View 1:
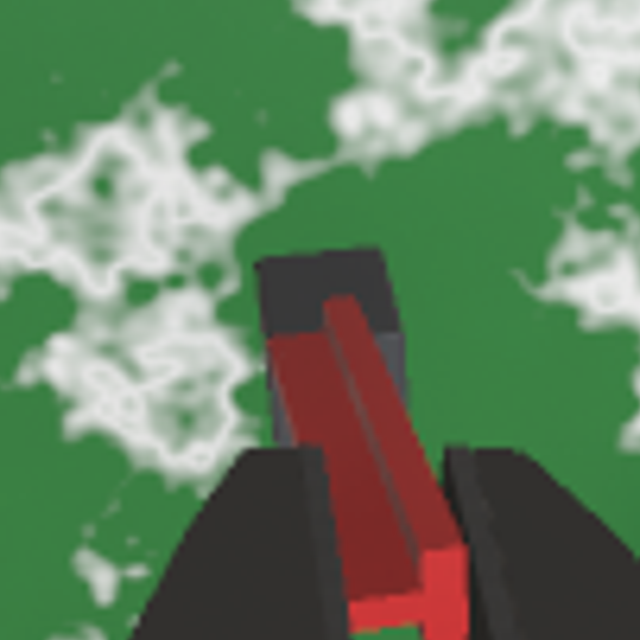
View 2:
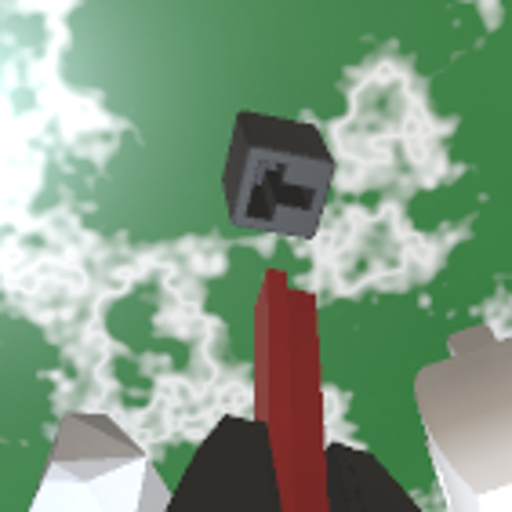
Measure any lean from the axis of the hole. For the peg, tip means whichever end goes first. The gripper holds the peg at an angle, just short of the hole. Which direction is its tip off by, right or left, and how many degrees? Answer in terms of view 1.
Left, 4 degrees
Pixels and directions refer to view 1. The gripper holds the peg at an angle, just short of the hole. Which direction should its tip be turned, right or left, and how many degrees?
Right, 4 degrees
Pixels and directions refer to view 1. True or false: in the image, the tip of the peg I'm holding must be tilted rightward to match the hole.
True
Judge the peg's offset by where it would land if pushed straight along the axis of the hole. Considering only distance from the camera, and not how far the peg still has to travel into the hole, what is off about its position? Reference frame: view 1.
It is too close to the camera
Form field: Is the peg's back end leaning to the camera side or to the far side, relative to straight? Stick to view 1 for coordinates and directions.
The back end leans 11° to the camera side.
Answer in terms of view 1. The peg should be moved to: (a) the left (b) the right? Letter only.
b
